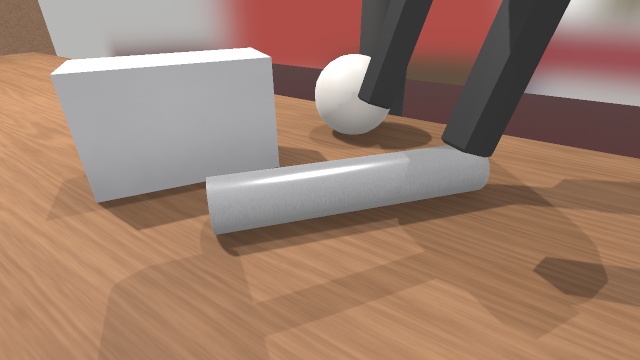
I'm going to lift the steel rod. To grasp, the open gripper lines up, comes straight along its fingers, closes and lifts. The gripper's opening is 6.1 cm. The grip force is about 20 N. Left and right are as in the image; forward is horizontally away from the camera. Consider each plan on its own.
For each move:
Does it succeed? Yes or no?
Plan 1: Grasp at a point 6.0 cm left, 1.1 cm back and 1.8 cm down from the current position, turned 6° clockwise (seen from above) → No
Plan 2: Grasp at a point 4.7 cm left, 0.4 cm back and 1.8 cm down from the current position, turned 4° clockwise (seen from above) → No
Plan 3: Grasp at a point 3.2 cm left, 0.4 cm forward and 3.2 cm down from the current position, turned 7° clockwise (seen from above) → Yes
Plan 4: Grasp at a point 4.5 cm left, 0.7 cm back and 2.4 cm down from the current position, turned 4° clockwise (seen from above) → No
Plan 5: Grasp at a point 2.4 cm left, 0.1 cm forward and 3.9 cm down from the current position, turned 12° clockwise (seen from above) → Yes
